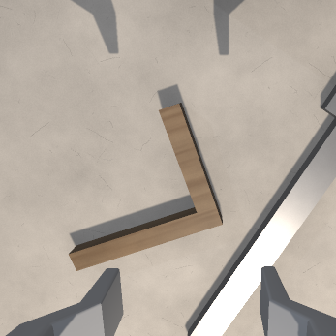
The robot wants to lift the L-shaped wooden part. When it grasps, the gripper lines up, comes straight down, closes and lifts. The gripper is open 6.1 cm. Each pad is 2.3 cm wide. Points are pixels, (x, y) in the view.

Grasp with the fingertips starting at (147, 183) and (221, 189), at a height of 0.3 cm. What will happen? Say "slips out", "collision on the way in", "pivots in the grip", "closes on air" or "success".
success
